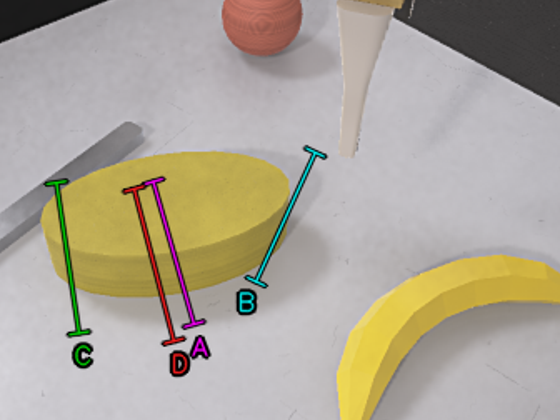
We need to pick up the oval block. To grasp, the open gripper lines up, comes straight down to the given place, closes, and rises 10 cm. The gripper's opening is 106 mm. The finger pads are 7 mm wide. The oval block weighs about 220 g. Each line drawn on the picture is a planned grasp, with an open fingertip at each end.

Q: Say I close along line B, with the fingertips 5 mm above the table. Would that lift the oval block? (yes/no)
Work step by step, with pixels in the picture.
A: Open fingertips: (256, 281) and (315, 152)
Way in: clear.
The fingers overlap it by 28 mm from their tips.
They only catch its edge, so the first finger pushes it aside.
Answer: no
